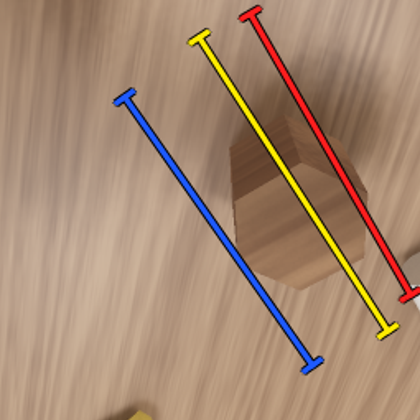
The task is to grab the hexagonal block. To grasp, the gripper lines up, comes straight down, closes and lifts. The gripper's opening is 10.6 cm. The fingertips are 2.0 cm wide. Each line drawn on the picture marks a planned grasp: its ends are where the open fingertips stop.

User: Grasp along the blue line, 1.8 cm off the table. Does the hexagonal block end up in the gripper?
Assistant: No.
